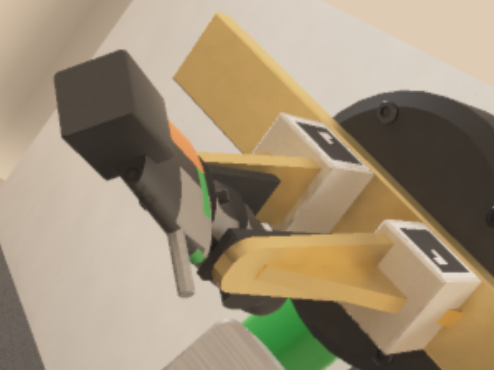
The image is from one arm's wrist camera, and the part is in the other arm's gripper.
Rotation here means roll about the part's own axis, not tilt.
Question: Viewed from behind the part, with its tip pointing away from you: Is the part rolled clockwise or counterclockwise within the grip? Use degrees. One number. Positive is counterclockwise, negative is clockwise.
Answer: 25
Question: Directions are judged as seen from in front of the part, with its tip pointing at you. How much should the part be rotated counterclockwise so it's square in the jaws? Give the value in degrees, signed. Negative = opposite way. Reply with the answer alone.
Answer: 25
